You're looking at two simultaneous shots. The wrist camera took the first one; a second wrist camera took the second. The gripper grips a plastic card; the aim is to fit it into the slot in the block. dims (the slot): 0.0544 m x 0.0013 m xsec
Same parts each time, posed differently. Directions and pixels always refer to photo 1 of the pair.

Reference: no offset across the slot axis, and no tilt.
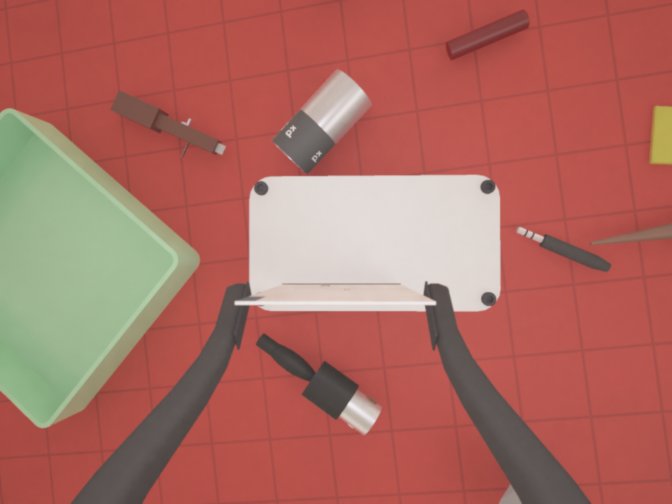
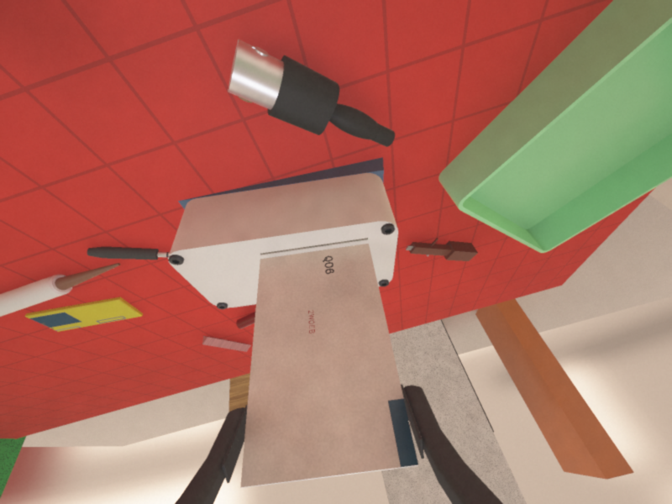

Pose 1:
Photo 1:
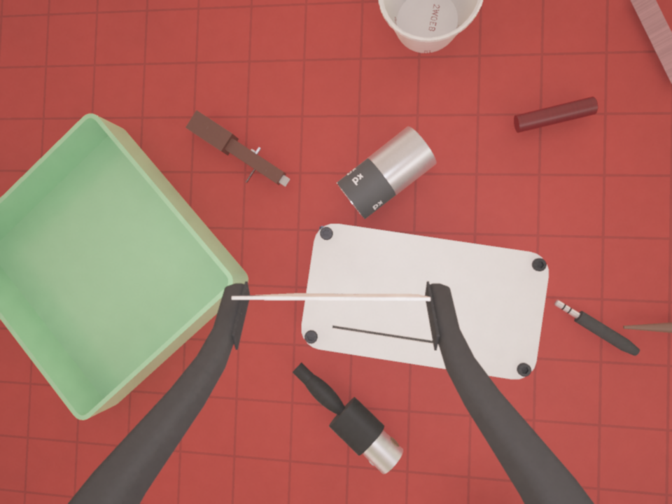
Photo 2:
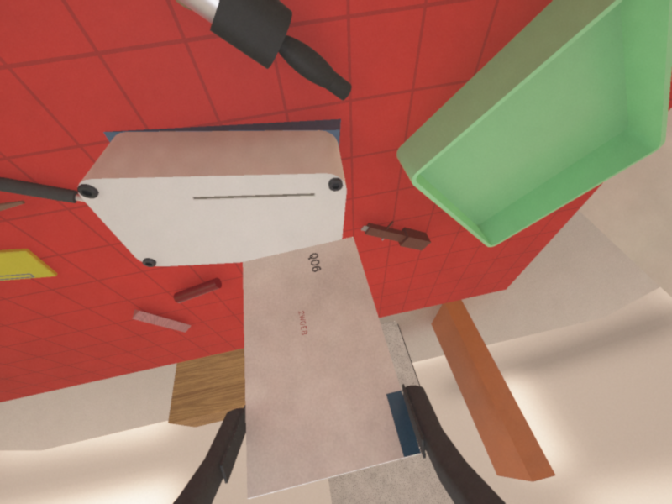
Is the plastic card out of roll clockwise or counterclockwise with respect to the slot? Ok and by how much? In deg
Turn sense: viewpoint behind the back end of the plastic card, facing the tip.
counterclockwise, 8.6°

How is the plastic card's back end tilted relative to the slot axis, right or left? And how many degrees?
left, 5.9°

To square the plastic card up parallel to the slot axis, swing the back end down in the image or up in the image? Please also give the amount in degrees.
down, 3.6°

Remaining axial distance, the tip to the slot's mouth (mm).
17.5 mm

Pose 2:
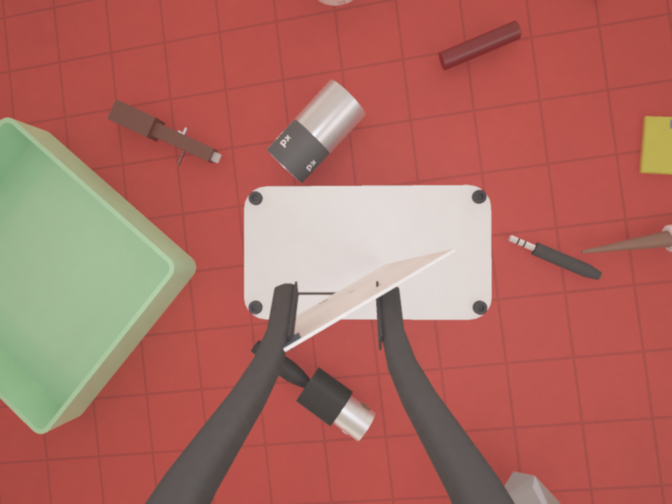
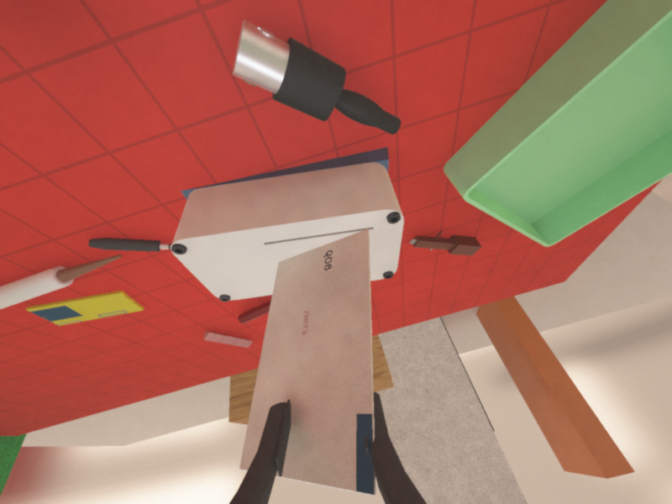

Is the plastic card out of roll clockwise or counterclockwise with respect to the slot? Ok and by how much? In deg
counterclockwise, 29.4°

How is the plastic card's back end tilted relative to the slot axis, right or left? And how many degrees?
right, 8.8°

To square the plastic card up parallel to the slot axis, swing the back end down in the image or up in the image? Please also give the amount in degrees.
down, 3.6°

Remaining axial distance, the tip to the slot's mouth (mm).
6.8 mm
